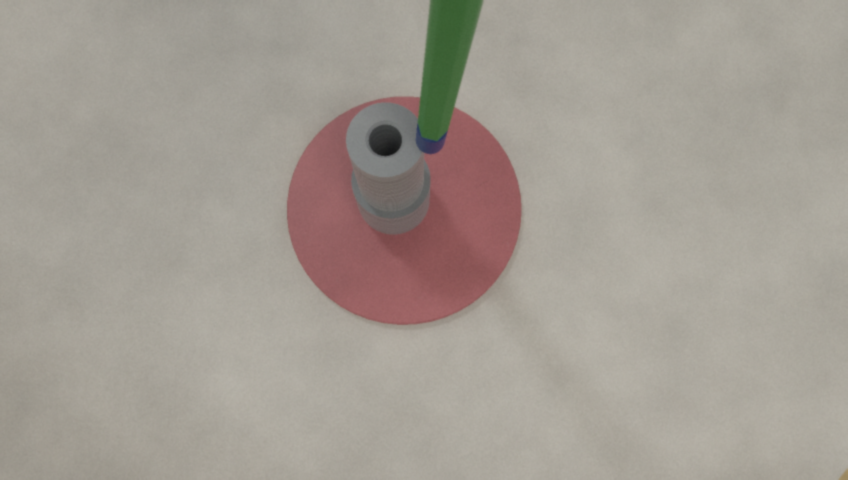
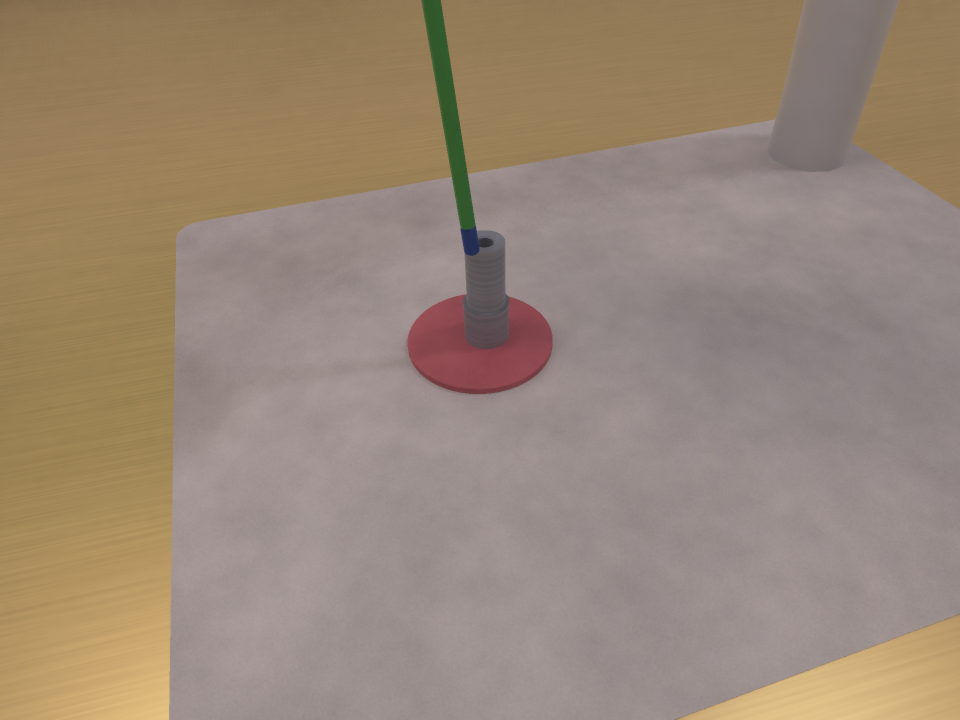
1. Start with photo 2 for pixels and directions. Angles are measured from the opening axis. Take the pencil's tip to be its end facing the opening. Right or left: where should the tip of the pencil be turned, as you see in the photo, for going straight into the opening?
left
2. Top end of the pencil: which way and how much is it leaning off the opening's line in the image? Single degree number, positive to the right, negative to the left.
-6°
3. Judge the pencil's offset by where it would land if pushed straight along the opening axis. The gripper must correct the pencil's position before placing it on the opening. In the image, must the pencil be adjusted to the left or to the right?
To the right
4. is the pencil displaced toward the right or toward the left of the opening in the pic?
toward the left
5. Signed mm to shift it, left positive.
-6 mm
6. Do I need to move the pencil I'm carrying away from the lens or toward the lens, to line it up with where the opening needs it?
I need to move it away from the lens.
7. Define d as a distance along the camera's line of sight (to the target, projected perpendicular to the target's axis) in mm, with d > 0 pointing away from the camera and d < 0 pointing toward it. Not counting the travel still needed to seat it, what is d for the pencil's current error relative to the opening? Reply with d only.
-10
